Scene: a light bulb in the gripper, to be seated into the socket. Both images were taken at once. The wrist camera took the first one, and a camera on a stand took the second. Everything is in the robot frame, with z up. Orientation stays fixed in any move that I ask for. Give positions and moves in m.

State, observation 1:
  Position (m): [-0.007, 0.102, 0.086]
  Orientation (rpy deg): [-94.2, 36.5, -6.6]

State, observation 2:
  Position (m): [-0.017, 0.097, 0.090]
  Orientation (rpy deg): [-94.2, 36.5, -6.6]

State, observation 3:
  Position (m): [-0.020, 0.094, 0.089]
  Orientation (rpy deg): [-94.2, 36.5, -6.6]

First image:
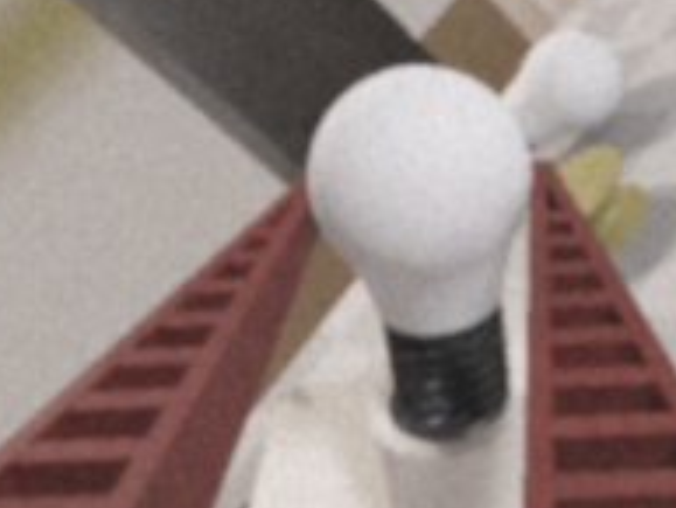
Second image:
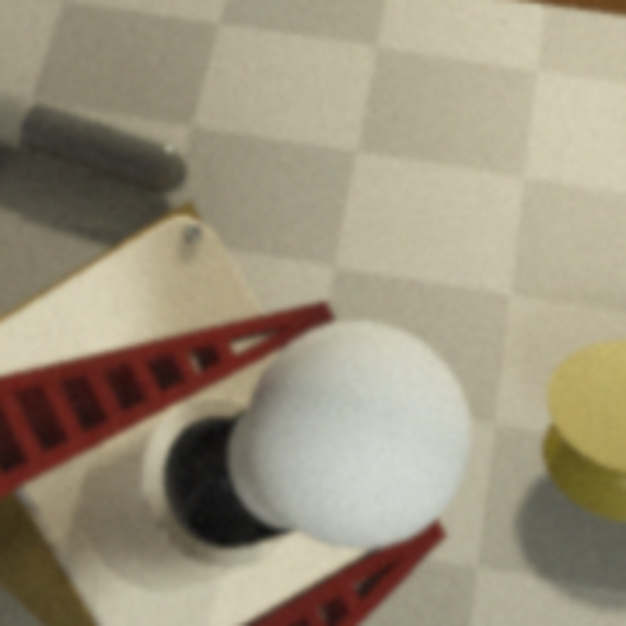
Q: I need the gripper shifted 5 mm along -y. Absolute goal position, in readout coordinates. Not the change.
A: [-0.020, 0.089, 0.089]

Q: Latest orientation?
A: [-94.2, 36.5, -6.6]

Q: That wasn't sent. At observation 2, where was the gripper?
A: [-0.017, 0.097, 0.090]

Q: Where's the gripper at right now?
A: [-0.020, 0.094, 0.089]
